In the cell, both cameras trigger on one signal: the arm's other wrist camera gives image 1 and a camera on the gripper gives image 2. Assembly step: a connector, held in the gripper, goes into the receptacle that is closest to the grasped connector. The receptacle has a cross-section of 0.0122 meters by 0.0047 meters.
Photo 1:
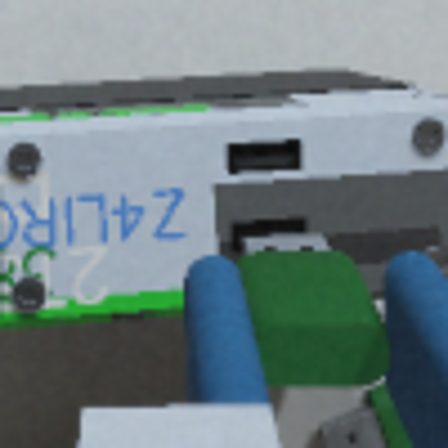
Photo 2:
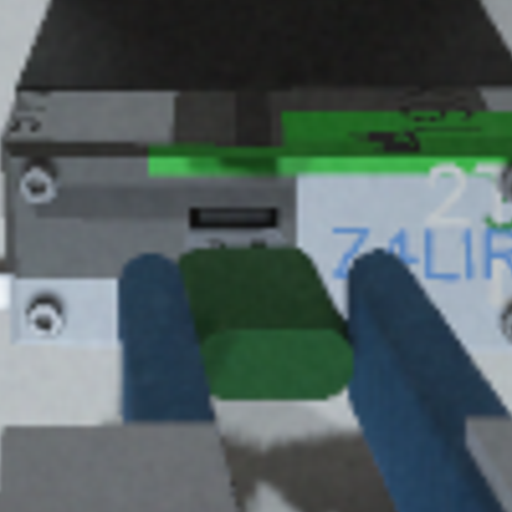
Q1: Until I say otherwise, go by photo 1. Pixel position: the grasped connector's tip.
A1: (284, 250)

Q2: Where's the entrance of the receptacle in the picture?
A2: (269, 235)

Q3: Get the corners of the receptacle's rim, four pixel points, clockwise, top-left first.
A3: (230, 222), (306, 216), (308, 247), (231, 253)

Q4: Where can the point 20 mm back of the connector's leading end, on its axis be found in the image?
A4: (301, 300)

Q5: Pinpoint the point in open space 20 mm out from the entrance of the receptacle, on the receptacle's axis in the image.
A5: (300, 261)

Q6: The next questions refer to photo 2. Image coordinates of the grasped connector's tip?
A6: (232, 246)

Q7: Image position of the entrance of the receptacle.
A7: (234, 223)

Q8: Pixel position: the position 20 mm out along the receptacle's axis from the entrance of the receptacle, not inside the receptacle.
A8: (236, 295)

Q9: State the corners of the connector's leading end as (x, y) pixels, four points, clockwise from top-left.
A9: (186, 230), (277, 228), (278, 262), (187, 264)

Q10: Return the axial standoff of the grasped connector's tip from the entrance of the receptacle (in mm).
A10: 8.3

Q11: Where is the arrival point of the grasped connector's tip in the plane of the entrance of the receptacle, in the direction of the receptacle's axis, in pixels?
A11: (231, 218)

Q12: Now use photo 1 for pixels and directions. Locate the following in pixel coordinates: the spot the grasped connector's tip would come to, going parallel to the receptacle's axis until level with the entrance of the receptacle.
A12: (271, 240)

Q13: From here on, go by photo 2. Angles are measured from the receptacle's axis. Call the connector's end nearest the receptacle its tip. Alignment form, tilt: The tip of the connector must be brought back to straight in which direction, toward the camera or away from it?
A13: The tip must be brought back 8° toward the camera.

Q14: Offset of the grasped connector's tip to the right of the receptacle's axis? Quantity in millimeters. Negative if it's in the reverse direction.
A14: -0.4

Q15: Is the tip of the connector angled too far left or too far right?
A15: Too far left

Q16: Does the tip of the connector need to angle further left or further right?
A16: Further right

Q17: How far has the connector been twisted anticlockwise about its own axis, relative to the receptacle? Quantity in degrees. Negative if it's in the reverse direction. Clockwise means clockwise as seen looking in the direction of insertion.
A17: -1

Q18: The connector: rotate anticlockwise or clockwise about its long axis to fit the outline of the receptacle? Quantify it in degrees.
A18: 1 degree anticlockwise

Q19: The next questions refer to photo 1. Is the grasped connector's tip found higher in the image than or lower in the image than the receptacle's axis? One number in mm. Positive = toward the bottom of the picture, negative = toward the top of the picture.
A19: +0.7

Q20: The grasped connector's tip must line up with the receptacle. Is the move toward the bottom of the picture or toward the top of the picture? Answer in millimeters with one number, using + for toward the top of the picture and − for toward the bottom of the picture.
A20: +0.7
